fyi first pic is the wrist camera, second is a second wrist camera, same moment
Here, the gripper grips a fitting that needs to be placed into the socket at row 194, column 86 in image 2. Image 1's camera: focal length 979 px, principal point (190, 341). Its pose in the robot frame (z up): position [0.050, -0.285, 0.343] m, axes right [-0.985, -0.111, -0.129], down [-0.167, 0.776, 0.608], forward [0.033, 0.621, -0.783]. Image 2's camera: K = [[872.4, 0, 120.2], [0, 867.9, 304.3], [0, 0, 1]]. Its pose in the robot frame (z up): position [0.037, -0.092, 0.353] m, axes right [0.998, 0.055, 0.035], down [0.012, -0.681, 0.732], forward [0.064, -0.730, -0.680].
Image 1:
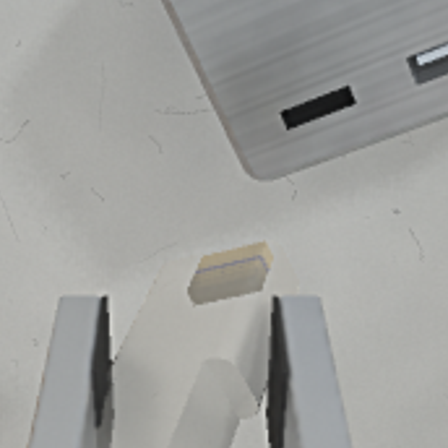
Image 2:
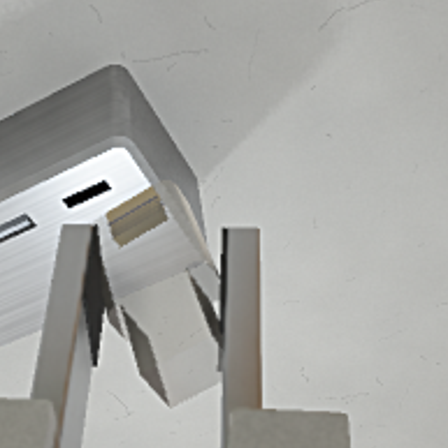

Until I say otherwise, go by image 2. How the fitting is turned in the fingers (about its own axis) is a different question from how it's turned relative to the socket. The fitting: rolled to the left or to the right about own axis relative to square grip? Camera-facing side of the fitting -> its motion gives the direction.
Left
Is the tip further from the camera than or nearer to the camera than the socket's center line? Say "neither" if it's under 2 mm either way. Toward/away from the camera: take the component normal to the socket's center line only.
Nearer
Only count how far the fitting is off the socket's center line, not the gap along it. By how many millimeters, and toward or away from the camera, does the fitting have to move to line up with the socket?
15 mm away from the camera.
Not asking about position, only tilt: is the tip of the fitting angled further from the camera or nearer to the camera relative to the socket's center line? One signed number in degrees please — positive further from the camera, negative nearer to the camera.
5
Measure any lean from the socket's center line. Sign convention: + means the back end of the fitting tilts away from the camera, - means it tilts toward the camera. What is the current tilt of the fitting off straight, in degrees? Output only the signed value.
-5
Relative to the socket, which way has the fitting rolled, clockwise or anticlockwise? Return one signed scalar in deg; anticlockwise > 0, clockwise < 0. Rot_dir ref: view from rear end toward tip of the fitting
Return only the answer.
0
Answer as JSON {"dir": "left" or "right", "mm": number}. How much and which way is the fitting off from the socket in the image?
{"dir": "right", "mm": 10}
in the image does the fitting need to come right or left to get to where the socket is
left
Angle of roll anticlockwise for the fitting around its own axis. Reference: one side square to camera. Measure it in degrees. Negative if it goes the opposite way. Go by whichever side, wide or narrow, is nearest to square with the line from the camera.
14
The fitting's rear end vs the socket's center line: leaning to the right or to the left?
Right
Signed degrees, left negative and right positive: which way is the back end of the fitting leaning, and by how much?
+9°
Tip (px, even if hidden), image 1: (238, 255)
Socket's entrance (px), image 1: (317, 108)
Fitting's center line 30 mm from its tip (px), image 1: (180, 393)
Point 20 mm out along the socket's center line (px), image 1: (313, 168)
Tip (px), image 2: (131, 203)
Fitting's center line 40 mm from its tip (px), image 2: (179, 340)
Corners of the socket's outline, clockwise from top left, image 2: (61, 199), (105, 179), (112, 189), (69, 209)
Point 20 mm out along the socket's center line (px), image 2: (87, 254)
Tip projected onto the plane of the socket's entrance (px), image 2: (127, 139)
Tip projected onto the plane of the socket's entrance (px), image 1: (249, 186)
